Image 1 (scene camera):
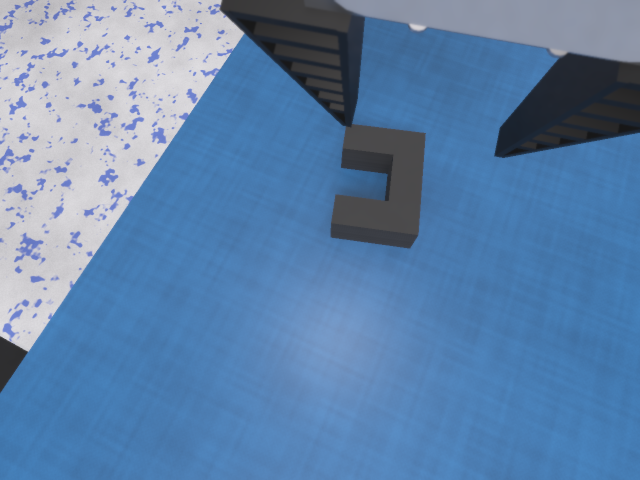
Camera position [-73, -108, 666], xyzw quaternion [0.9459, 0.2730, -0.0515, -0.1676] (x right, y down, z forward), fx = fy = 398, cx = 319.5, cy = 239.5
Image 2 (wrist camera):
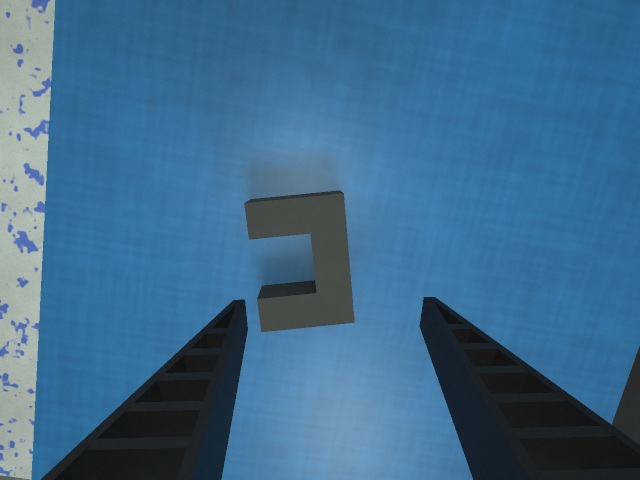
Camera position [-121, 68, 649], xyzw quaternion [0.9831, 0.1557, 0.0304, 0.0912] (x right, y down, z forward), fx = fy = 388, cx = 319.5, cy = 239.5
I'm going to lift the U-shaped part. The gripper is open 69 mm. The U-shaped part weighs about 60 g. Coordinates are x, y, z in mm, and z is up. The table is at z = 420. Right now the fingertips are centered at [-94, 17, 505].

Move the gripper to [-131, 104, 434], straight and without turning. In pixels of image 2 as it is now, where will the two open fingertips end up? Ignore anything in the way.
[244, 93] and [375, 93]

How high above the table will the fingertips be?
14 mm

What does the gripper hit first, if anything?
Nothing
